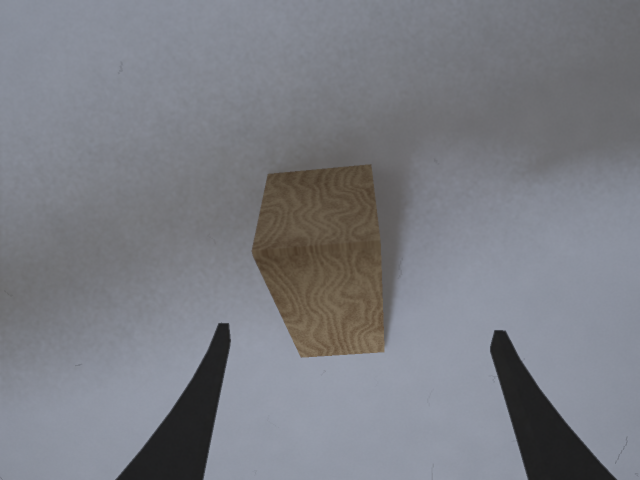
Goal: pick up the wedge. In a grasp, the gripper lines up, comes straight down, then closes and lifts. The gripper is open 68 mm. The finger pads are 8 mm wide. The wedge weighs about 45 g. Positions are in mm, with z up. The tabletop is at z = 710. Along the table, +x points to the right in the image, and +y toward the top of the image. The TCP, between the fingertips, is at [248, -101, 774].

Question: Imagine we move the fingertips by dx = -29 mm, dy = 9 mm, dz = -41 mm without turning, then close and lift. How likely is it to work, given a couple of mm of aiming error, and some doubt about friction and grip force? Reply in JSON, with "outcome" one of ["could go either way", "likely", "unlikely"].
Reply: {"outcome": "could go either way"}
